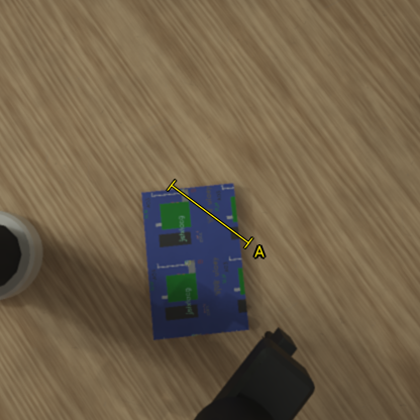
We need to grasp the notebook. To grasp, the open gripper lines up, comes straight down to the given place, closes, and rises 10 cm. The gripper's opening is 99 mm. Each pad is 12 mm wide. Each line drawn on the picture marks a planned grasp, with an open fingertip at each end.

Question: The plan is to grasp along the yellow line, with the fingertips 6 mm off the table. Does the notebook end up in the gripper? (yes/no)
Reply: no
